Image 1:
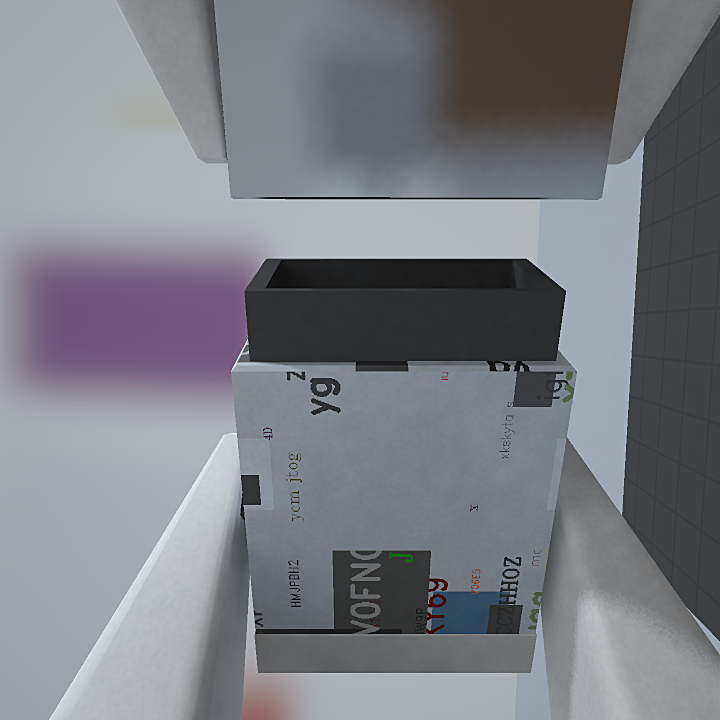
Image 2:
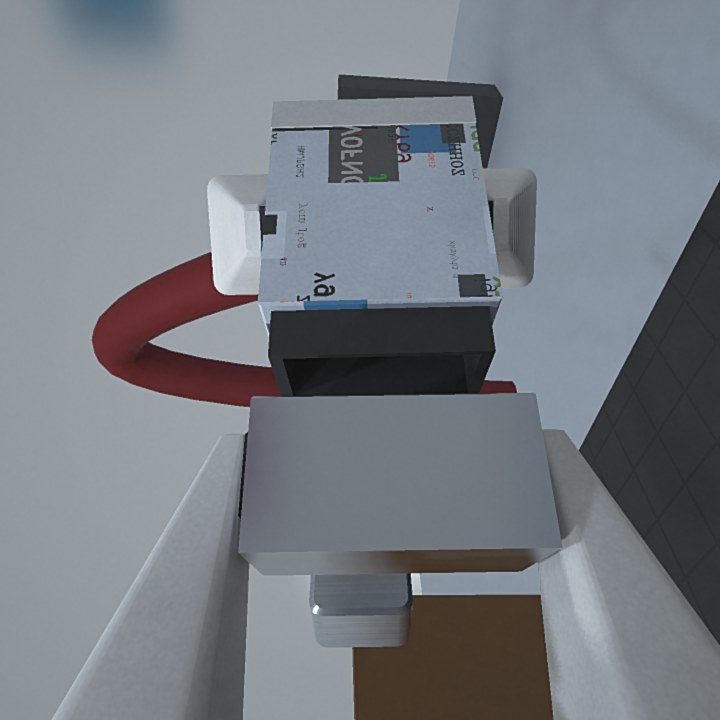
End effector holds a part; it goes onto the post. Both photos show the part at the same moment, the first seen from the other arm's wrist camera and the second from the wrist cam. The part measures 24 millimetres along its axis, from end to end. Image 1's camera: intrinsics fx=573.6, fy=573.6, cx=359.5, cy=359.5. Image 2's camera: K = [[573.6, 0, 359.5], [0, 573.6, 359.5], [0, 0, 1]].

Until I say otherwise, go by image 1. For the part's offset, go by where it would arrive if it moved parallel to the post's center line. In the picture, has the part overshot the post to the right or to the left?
It has overshot to the right.

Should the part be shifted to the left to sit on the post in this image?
Yes

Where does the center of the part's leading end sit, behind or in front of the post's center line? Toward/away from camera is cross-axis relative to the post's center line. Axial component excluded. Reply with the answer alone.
Behind

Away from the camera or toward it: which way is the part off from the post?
away

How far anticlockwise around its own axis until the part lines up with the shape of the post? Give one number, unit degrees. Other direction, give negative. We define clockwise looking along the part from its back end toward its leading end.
1

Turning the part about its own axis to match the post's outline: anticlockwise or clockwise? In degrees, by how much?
1° anticlockwise

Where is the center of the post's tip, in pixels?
(400, 272)

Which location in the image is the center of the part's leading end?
(409, 189)

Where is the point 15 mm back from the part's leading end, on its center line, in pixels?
(412, 72)

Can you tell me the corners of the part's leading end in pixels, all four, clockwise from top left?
(230, 199), (263, 181), (547, 181), (601, 200)

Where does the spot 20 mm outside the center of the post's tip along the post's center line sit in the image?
(404, 122)

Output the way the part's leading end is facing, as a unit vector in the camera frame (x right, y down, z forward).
[0.00, 0.92, 0.38]

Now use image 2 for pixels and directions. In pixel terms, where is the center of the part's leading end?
(390, 421)

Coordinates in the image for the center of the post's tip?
(380, 376)

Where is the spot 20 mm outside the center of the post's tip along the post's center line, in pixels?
(384, 476)

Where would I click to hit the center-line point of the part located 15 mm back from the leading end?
(393, 504)

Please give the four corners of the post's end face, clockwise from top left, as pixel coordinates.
(267, 356), (495, 351), (478, 394), (282, 398)

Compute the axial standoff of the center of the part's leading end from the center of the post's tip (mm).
11.2

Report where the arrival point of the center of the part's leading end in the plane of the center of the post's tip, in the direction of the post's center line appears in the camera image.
(387, 366)

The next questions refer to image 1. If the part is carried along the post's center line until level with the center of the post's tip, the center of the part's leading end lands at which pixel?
(406, 265)
